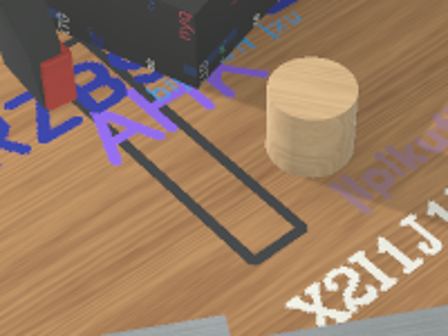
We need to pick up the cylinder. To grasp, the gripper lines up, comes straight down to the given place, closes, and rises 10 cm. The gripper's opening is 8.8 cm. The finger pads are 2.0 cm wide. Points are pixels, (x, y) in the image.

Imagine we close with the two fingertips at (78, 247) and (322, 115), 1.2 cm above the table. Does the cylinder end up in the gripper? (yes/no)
no
